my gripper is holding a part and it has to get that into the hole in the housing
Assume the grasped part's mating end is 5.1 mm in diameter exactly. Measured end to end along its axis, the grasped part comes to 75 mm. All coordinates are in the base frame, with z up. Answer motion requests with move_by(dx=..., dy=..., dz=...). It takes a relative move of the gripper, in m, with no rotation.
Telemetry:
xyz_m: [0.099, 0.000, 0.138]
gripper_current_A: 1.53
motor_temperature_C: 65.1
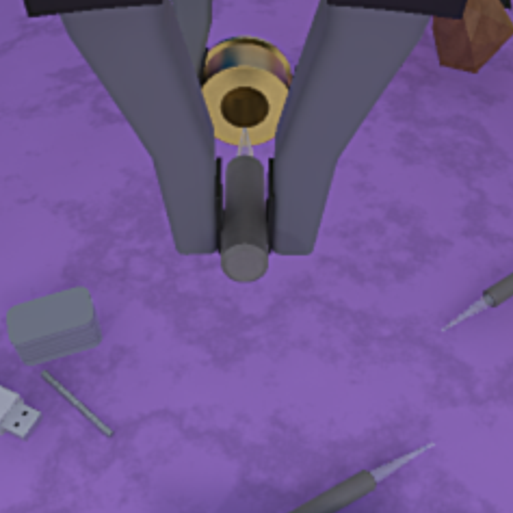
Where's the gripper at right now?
[0.099, 0.000, 0.138]
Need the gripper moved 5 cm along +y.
move_by(dx=0.000, dy=0.050, dz=0.000)
